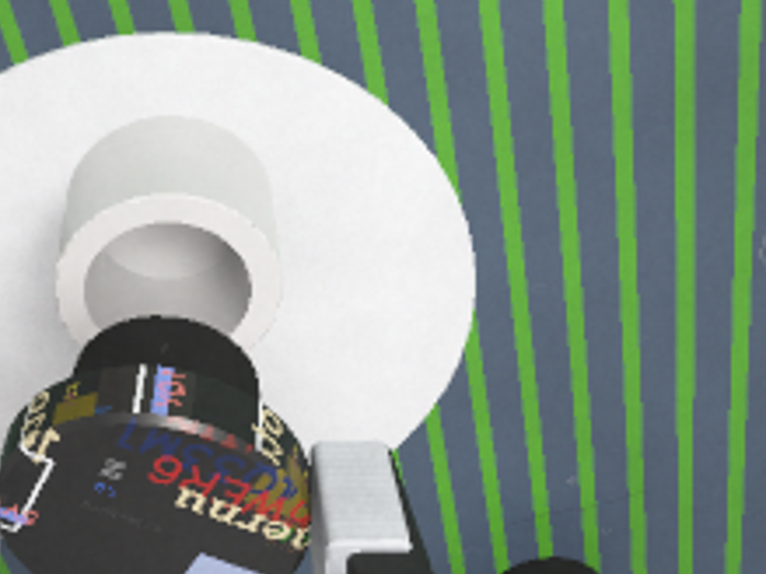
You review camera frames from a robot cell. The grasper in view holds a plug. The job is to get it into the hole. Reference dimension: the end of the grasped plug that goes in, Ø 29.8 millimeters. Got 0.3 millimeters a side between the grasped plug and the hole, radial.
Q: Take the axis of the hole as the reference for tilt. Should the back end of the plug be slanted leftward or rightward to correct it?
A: It should be slanted rightward.
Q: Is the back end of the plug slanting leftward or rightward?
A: It slants leftward.
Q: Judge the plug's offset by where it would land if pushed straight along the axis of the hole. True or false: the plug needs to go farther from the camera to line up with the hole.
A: True
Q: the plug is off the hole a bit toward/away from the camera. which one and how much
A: toward, 14.9 mm
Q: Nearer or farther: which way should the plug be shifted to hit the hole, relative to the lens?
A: Farther
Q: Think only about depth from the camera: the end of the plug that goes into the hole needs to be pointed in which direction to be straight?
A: Away from the camera
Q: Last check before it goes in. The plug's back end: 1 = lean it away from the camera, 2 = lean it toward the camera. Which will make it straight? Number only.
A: 2
